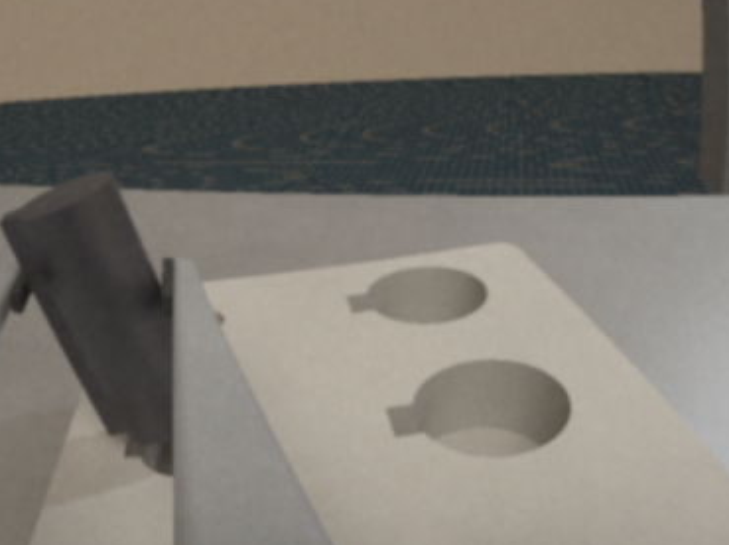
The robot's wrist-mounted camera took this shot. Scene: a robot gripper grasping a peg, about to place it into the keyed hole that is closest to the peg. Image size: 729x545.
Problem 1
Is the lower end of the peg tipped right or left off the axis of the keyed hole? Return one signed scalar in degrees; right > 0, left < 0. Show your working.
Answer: Lower end at [167, 412]
30 mm back along its center line: [106, 288]
If it were straight, that would be at [143, 280]
The difference has a component of 37.7 px left
At about 5.5 px/mm, that's 37.7 / 5.5 = 6.9 mm
Its top leans asin(6.9 / 30) = 13° that way, so its lower end points right
Answer: 13
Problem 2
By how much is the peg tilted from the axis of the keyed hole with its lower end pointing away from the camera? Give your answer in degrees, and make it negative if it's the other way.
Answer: -2
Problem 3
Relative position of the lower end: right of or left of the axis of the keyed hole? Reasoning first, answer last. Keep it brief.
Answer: Lower end at [167, 412], keyed hole at [188, 445]
Gap along the axis ≈ 6.6 mm
Pushed straight in, it lands at [172, 437]
Its miss has a component of 14.7 px left
Scale that way ≈ 4.96 px/mm
Offset = 14.7 / 4.96 = 3.0 mm
Answer: Left
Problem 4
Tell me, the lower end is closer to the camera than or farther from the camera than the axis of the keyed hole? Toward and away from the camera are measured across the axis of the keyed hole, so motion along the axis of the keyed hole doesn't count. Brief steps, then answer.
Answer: Lower end at [167, 412], keyed hole at [188, 445]
Gap along the axis ≈ 6.6 mm
Pushed straight in, it lands at [172, 437]
Its miss has a component of 9.9 px farther from the camera
Scale that way ≈ 2.98 px/mm
Offset = 9.9 / 2.98 = 3.3 mm
Answer: Farther
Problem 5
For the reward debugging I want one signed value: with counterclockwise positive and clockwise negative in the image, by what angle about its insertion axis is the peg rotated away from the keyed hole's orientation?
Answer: 4°
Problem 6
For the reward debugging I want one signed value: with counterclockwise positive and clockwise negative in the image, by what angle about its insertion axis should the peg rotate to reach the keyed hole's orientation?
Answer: -4°
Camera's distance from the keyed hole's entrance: 13.7 cm
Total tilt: 13 degrees
